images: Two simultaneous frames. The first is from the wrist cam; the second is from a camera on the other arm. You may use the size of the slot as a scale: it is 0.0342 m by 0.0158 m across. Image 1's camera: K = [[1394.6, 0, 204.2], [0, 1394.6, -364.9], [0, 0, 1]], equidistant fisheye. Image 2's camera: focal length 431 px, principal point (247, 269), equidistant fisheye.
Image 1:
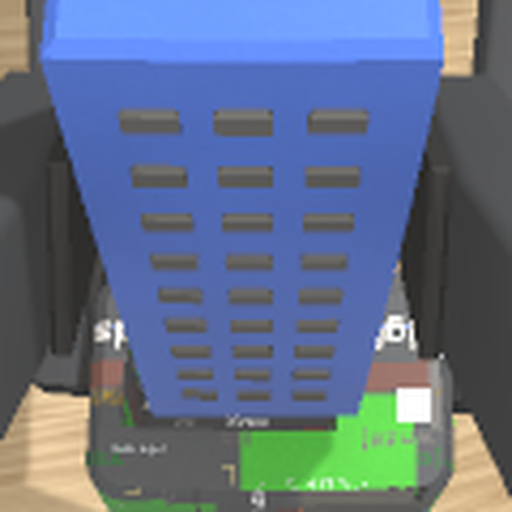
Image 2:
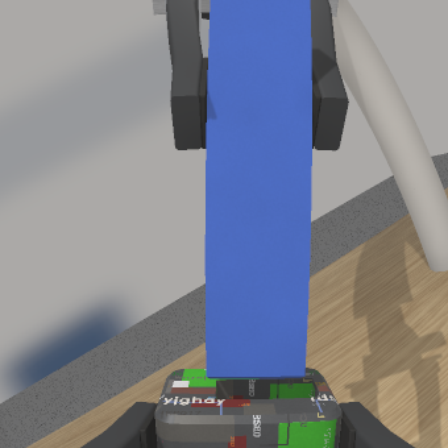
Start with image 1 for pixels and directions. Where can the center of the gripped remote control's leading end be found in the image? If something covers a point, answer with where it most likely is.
(255, 379)
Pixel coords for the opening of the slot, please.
(230, 384)
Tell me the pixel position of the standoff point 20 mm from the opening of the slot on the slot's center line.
(227, 350)
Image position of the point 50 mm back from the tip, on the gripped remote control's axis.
(252, 281)
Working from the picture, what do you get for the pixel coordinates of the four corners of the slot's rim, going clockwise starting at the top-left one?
(126, 336), (336, 339), (337, 430), (120, 427)
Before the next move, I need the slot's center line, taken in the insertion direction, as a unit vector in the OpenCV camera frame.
[0.03, 0.72, 0.70]
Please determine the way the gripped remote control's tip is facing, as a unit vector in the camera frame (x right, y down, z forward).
[0.04, 0.71, 0.70]
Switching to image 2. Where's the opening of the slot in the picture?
(266, 388)
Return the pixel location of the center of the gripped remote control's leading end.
(254, 372)
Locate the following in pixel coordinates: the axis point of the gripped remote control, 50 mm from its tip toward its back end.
(257, 220)
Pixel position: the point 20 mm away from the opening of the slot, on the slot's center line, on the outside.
(268, 332)
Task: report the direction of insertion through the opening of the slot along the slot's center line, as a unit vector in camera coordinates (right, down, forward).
[-0.01, 0.99, 0.16]
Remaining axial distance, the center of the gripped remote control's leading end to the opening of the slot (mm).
6 mm
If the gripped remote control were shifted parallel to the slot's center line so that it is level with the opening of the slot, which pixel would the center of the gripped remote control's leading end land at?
(254, 388)
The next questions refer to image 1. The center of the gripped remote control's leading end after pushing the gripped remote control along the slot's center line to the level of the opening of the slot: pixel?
(255, 388)
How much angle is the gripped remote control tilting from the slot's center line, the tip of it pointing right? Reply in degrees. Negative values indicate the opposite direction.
0.4
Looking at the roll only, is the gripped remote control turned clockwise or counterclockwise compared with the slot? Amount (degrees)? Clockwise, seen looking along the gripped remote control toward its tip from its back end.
0.0°
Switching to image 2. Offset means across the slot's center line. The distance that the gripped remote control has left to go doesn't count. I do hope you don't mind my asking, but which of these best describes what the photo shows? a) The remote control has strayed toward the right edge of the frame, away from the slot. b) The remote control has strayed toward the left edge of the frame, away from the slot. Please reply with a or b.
b
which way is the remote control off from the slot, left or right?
left
